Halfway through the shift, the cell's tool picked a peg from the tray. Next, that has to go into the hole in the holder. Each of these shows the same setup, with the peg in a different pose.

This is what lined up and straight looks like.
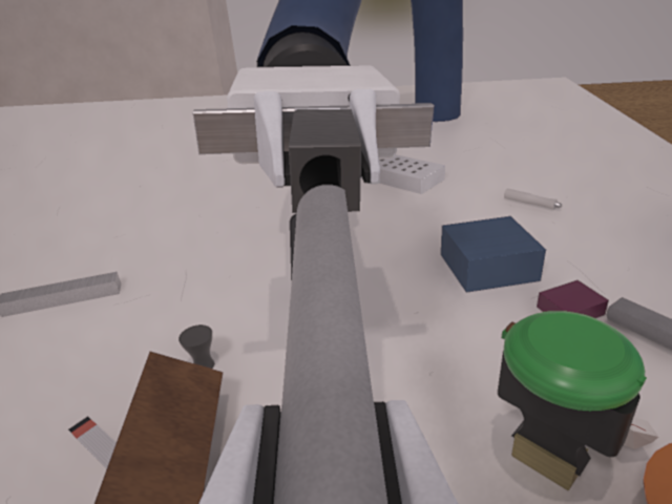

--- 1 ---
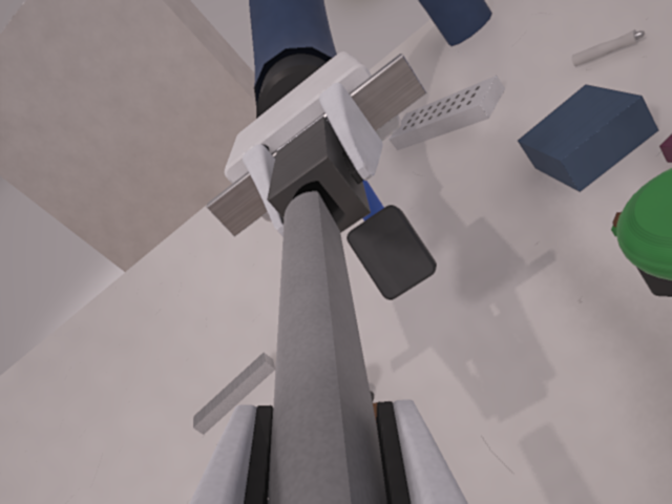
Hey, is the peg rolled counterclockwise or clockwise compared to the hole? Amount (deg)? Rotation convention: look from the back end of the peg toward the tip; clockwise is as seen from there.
9° clockwise
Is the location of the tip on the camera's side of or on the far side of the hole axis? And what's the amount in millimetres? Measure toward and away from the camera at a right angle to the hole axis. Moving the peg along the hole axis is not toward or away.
2.2 mm to the camera's side

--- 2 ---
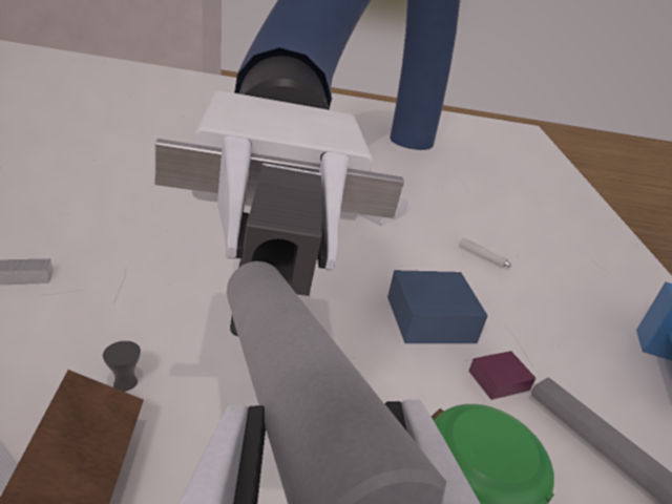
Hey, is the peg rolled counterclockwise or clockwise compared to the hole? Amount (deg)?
1° clockwise
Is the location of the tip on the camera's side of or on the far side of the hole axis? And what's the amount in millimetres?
1.8 mm to the far side

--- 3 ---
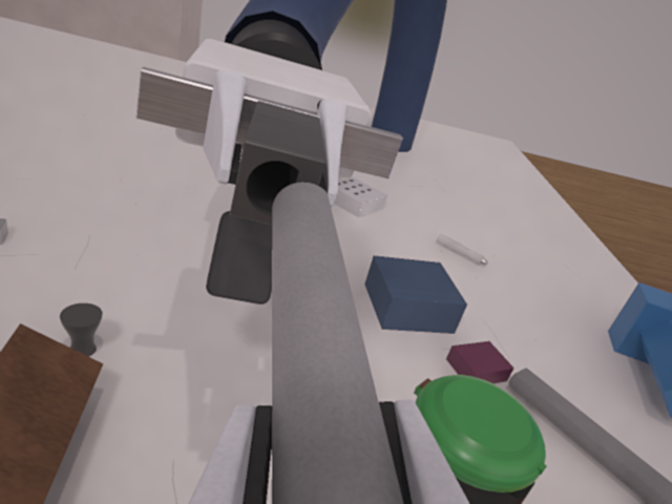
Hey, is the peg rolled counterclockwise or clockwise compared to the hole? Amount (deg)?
4° clockwise
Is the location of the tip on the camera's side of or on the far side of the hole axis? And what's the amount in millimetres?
2.9 mm to the far side

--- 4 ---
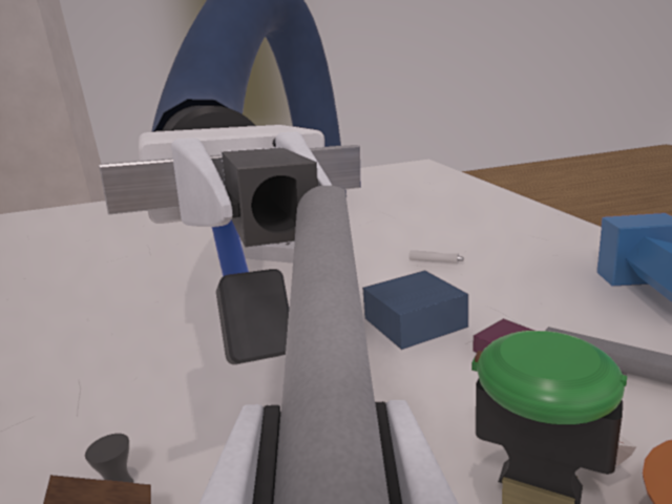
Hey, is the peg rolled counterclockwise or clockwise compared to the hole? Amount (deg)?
2° clockwise
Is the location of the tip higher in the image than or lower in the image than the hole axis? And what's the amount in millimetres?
1.2 mm lower
